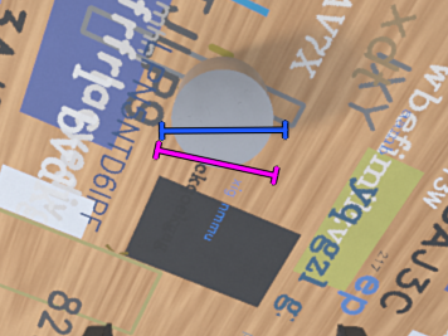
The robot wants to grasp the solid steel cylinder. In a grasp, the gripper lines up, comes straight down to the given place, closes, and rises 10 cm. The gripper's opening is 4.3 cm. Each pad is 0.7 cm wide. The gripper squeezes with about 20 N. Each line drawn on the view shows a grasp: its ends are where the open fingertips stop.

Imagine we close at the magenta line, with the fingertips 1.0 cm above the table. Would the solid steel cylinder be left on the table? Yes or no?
Yes
